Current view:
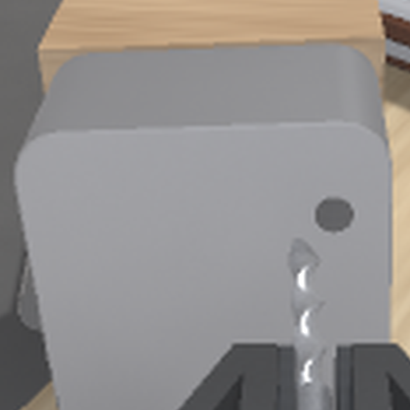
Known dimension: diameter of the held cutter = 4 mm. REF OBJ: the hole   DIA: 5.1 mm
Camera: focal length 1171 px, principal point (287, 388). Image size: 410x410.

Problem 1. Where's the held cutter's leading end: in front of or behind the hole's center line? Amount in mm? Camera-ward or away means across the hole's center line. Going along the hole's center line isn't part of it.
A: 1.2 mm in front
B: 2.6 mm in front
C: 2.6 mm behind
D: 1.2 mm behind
C

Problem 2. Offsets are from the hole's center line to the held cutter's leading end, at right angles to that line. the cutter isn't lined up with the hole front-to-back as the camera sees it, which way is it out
back, away from the camera

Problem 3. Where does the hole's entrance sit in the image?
(334, 215)

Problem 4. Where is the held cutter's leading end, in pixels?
(304, 249)

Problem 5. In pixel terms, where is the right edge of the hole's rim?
(353, 214)

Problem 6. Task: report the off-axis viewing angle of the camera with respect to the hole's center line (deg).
27°

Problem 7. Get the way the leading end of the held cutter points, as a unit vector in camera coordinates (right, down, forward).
[-0.02, -0.58, 0.82]

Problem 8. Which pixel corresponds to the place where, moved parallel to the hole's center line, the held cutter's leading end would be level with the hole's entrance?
(304, 233)

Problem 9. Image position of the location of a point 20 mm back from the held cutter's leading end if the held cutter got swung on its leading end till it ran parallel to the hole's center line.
(306, 333)

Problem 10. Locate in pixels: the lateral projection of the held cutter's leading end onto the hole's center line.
(335, 230)

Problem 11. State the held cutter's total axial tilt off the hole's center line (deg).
1°
